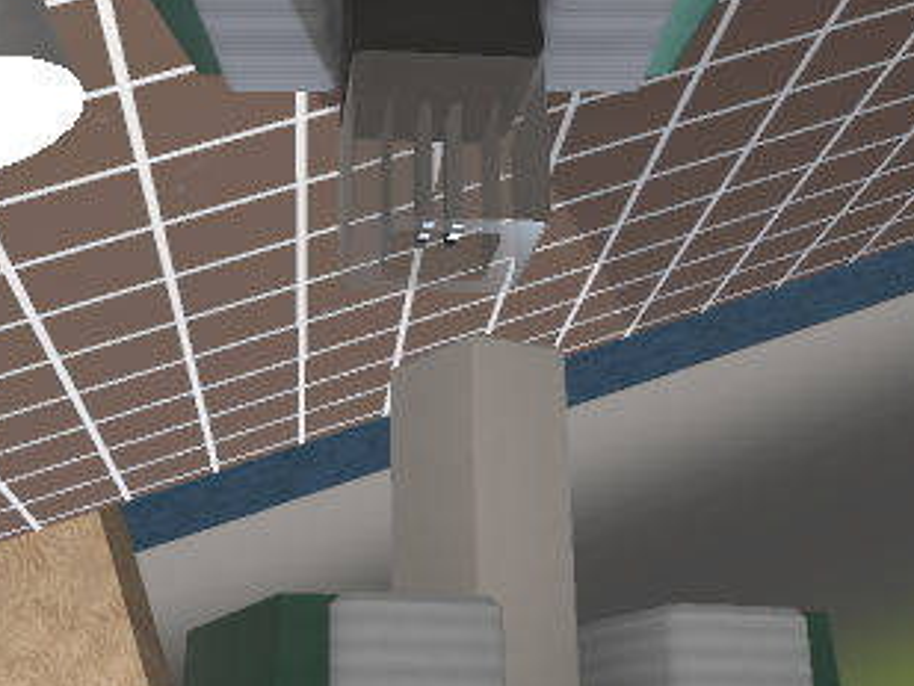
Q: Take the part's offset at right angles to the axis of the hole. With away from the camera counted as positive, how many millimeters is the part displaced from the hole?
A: -11.2 mm
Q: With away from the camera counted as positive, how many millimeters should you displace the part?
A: 11.2 mm
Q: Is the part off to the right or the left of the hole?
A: It's off to the right.
